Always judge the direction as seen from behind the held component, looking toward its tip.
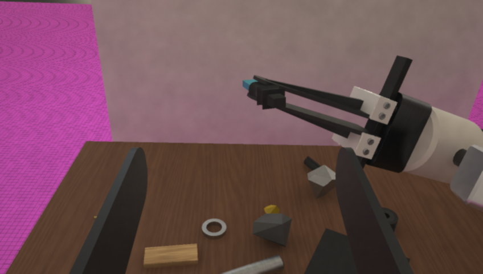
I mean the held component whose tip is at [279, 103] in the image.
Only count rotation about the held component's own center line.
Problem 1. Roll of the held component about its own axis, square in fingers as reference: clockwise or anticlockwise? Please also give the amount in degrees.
22° clockwise

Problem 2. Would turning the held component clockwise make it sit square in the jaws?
no
